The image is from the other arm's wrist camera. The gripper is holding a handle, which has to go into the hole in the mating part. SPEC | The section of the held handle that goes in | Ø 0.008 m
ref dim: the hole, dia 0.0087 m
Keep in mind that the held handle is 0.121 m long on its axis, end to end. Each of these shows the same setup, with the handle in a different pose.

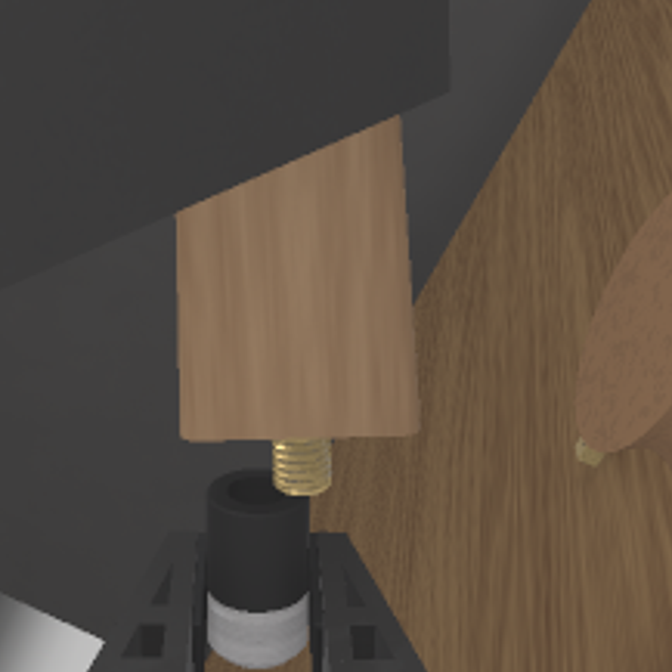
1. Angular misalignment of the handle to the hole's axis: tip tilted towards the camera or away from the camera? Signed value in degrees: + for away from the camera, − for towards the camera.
+2
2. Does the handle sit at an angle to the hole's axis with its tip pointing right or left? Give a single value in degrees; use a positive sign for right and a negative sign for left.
+3
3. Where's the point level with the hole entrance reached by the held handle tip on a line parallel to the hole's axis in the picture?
x=302, y=519

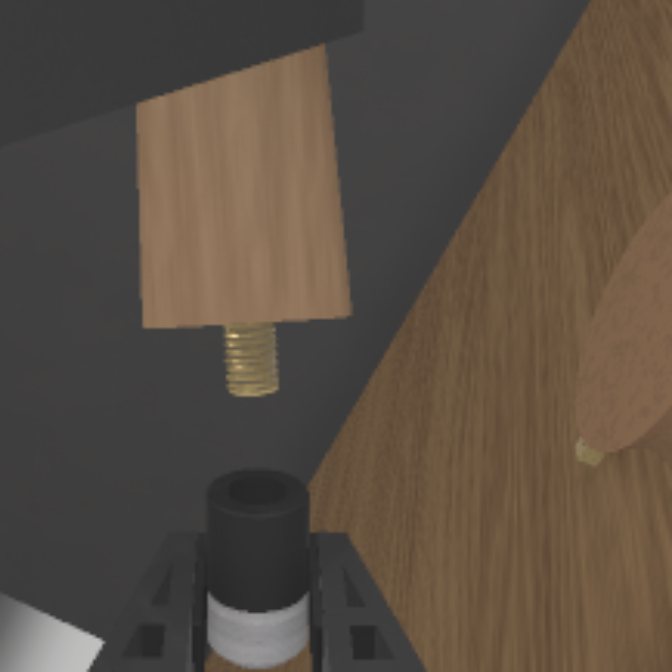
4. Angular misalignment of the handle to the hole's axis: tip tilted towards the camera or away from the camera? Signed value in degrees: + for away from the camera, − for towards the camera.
-5
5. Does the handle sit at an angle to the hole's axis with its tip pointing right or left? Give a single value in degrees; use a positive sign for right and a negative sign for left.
+4
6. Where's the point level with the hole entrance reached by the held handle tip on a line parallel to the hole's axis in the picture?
x=253, y=460

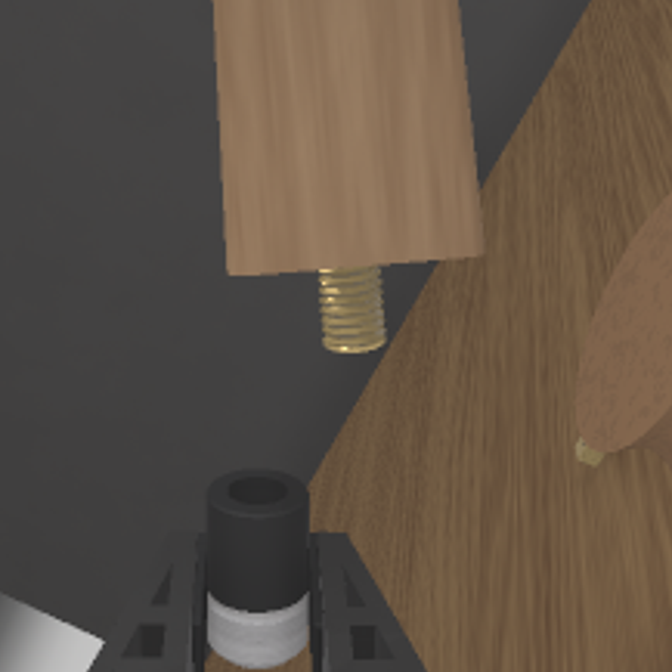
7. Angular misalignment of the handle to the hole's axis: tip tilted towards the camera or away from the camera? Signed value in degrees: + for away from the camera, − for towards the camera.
-1
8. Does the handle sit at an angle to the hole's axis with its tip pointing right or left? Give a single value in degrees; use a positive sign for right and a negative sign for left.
+5
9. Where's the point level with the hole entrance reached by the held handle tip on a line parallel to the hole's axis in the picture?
x=352, y=543

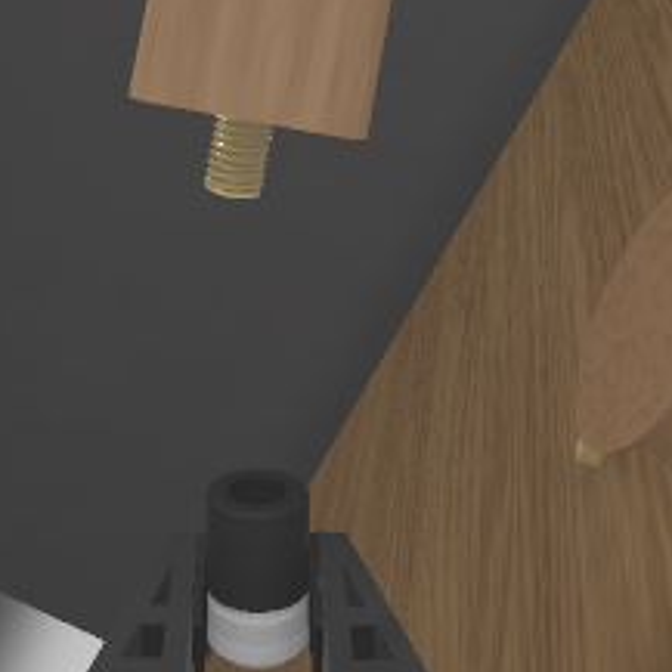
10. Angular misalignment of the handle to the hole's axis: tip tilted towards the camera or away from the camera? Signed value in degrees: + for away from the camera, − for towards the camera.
+8
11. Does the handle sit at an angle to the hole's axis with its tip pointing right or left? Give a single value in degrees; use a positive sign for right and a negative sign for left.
-10
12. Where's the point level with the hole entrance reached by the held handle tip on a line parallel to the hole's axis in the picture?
x=233, y=498

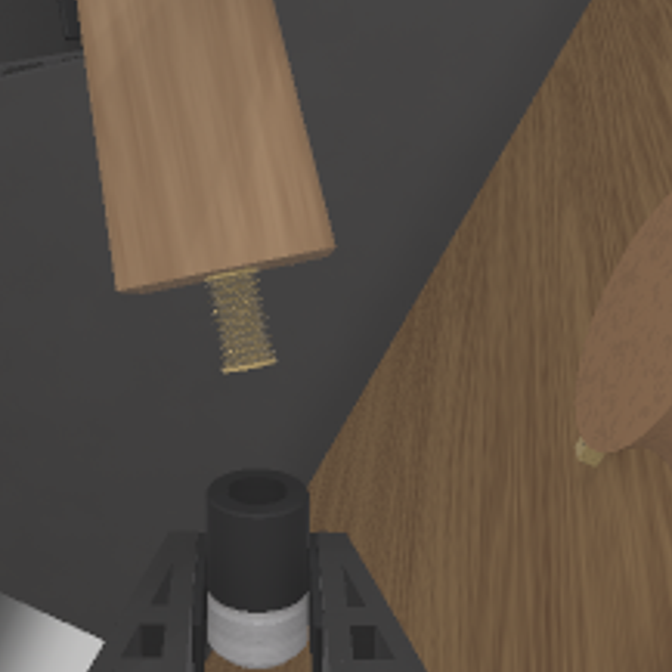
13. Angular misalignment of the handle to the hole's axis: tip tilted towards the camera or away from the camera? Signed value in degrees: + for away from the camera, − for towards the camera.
-17
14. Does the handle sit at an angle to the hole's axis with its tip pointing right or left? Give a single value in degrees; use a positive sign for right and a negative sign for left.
+11
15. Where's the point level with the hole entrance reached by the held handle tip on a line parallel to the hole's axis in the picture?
x=250, y=495

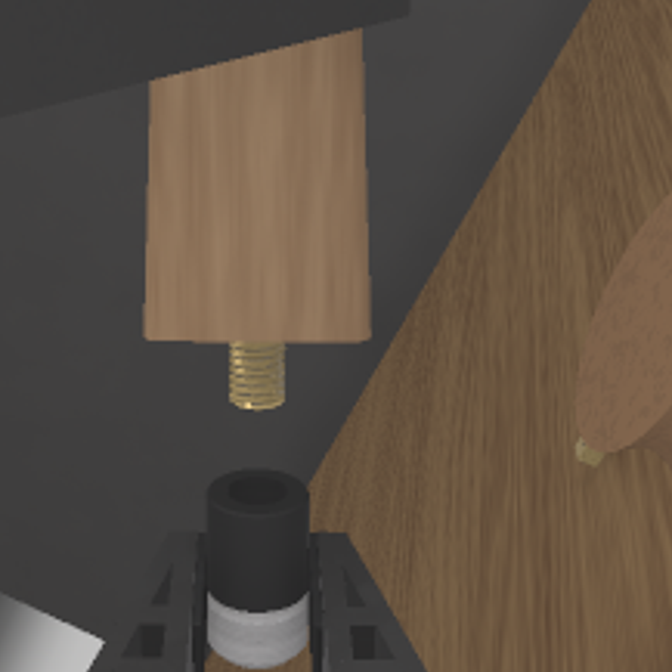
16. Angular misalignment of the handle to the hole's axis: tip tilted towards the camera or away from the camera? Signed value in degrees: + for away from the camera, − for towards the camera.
0
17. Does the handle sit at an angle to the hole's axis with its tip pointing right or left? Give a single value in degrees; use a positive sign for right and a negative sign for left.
0
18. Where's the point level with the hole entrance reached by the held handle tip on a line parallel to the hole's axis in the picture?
x=257, y=490

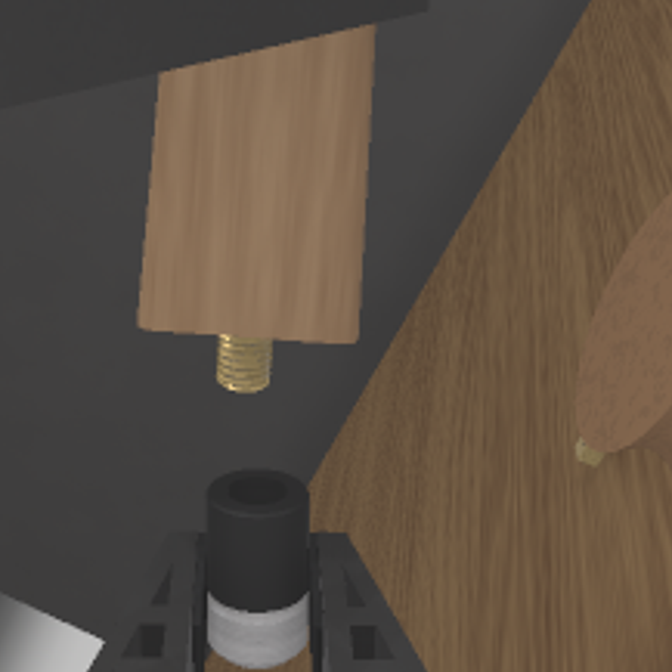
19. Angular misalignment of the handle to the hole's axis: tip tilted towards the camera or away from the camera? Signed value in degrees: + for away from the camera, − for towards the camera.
+6
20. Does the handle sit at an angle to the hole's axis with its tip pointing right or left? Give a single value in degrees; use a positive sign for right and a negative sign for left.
-4
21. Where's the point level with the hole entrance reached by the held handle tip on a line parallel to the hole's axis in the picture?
x=243, y=475
